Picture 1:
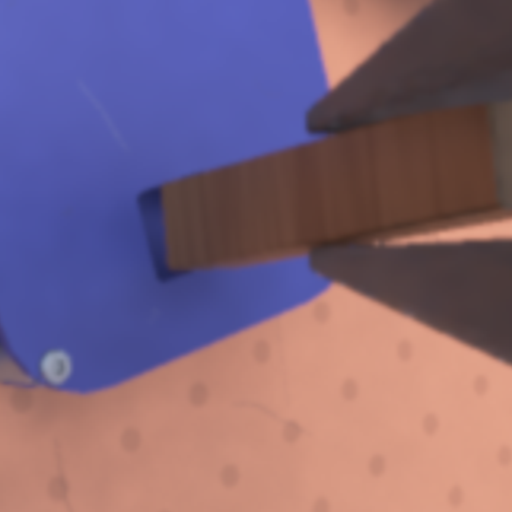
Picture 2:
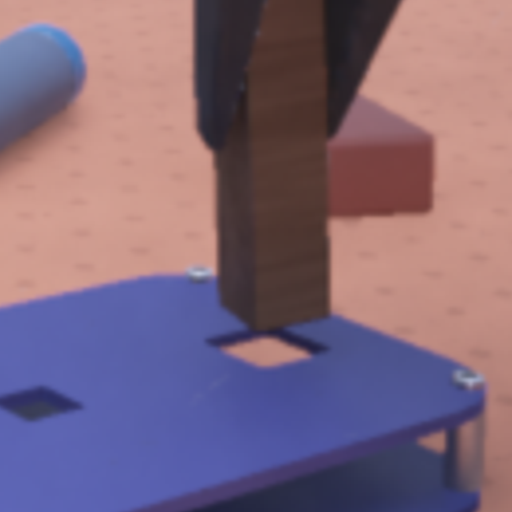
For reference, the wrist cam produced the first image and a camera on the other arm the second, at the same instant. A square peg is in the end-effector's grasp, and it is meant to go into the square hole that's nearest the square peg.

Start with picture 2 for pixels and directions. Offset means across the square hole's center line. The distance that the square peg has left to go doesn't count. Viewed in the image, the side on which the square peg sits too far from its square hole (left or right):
Right
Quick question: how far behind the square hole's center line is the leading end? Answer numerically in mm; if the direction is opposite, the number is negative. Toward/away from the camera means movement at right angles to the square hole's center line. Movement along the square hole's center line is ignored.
-0.9
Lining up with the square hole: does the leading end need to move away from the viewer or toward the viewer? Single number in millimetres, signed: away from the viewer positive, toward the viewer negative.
0.9
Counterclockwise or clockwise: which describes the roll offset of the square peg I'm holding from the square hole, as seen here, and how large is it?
Clockwise, 16°.
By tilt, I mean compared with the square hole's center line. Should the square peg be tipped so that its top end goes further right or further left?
right
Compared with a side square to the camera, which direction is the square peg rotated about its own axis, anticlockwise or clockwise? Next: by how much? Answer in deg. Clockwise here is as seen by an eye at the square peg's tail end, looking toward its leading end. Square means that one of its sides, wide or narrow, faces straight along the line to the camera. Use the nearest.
26 degrees anticlockwise
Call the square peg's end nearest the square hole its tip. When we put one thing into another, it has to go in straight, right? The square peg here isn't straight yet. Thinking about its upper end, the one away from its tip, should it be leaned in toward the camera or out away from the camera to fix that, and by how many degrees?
Out away from the camera, 4 degrees.
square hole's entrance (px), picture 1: x=182, y=226
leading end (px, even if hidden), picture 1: x=198, y=226
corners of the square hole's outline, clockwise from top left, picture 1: x=134, y=193, x=206, y=168, x=228, y=257, x=158, y=285
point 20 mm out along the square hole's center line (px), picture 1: x=289, y=218
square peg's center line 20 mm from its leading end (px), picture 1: x=304, y=202
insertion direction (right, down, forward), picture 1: [-0.50, 0.02, 0.86]
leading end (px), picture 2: x=274, y=312
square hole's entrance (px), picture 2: x=266, y=344
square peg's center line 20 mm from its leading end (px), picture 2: x=270, y=161
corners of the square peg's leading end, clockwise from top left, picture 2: x=220, y=305, x=291, y=290, x=329, y=318, x=256, y=334
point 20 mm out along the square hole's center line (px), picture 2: x=273, y=192
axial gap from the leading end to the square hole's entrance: 4.7 mm
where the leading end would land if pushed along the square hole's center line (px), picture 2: x=272, y=347
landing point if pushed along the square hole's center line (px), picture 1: x=175, y=228
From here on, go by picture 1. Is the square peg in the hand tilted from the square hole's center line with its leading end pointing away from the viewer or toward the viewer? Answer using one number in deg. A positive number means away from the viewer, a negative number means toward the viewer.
2
